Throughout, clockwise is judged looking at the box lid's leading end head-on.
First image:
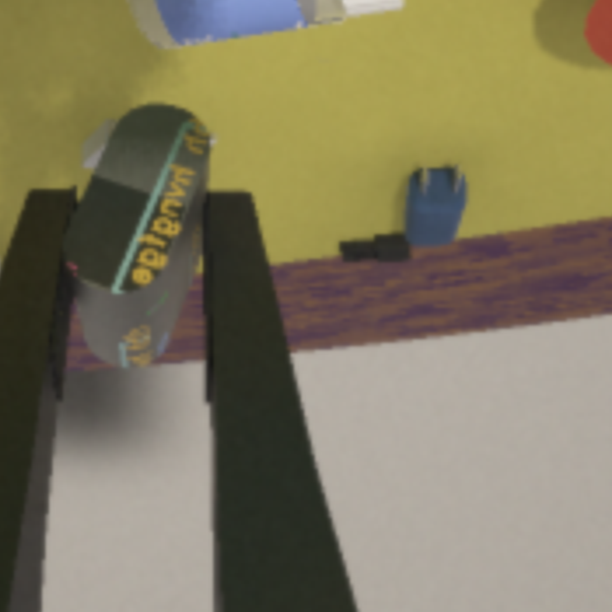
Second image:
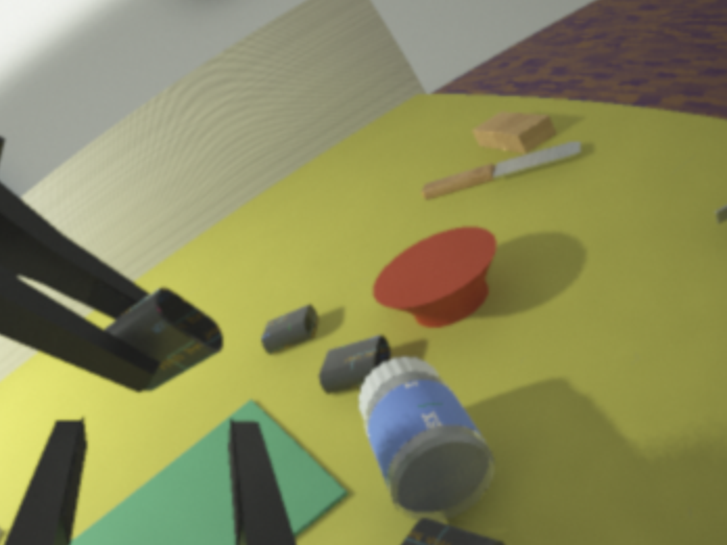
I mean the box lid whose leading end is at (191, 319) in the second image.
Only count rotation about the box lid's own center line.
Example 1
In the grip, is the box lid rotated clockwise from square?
no
